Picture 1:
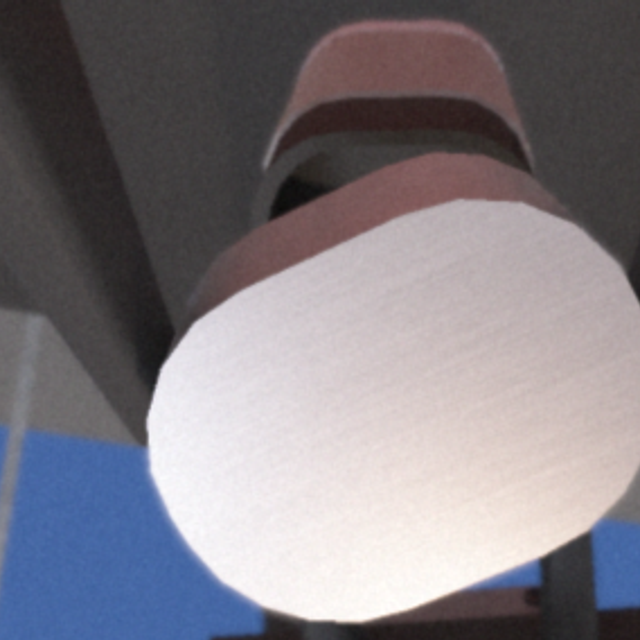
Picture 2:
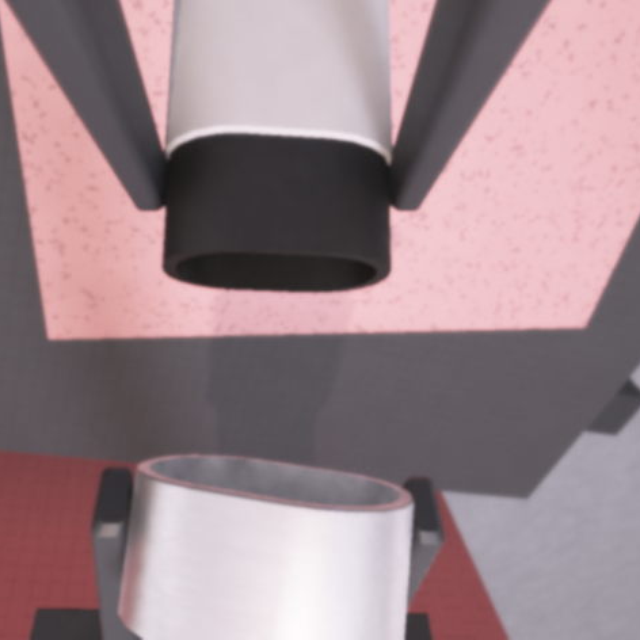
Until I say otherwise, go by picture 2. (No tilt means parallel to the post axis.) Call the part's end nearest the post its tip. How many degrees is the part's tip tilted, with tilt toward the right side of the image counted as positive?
5°
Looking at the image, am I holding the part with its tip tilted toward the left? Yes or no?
No
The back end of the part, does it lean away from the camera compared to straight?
Yes
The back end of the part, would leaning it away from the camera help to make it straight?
No
